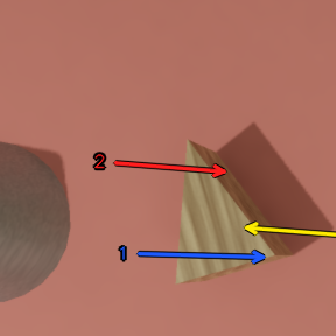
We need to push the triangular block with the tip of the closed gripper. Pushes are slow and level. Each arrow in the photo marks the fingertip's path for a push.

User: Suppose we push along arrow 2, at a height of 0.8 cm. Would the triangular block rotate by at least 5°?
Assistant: Yes
